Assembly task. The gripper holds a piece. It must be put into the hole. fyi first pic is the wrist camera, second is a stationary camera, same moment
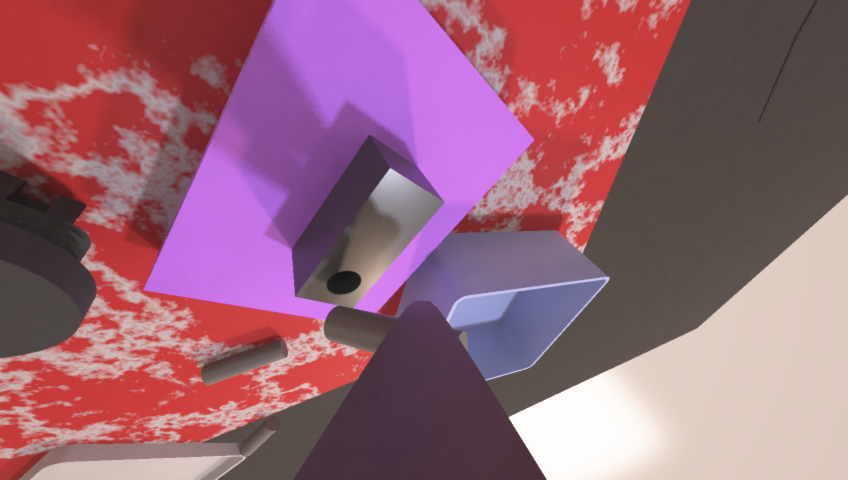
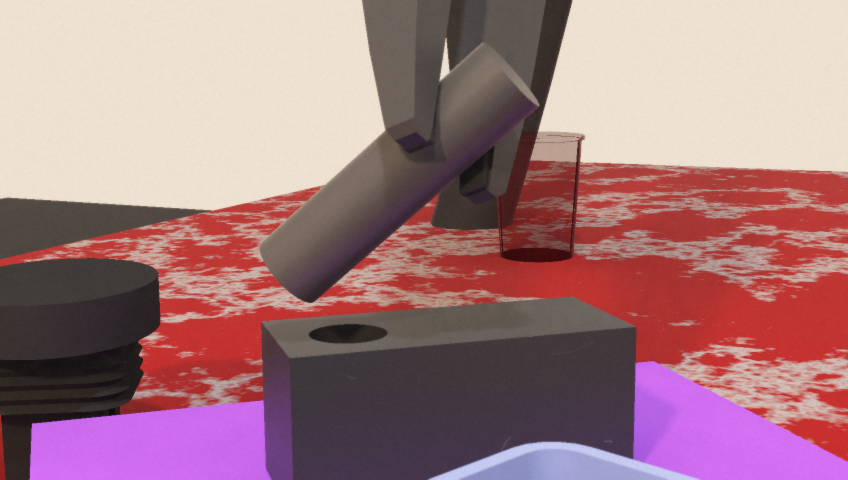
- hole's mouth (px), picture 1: (344, 283)
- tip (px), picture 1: (336, 323)
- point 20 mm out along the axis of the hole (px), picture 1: (353, 323)
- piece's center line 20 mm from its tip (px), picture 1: (378, 333)
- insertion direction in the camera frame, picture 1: [-0.34, -0.64, 0.69]
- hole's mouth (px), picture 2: (348, 333)
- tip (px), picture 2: (288, 271)
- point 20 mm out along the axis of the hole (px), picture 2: (346, 222)
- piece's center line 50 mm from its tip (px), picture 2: (505, 79)
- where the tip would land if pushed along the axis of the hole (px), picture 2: (290, 339)
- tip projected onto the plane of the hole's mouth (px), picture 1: (332, 299)

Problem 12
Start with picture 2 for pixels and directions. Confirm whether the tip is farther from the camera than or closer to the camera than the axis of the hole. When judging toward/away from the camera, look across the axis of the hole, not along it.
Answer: closer

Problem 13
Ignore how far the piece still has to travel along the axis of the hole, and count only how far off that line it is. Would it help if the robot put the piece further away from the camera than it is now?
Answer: Yes

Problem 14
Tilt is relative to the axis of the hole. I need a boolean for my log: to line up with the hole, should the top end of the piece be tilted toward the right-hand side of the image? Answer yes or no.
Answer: no

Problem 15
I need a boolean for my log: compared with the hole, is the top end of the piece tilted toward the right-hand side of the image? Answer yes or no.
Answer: yes

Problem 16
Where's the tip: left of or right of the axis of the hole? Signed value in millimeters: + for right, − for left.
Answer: -10.2

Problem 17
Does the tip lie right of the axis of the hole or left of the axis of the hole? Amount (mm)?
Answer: left, 10.2 mm

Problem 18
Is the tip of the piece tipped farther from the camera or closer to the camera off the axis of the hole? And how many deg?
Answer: farther, 18 degrees

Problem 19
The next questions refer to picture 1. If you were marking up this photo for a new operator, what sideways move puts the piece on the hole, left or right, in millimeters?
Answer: Right, 6.1 mm
